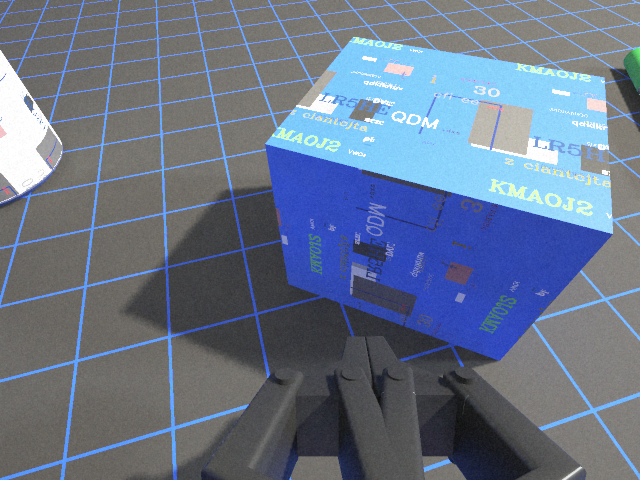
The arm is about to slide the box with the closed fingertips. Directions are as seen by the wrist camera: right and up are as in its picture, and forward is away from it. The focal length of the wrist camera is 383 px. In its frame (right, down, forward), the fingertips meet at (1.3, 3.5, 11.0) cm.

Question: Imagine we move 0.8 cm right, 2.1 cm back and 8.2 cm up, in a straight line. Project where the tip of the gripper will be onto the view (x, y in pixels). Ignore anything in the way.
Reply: (411, 35)

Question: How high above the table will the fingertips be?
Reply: 10.7 cm

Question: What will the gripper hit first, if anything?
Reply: Nothing

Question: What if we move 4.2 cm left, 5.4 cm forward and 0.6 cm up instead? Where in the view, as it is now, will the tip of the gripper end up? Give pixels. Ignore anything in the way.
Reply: (251, 307)

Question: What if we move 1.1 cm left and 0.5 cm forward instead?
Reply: (325, 356)
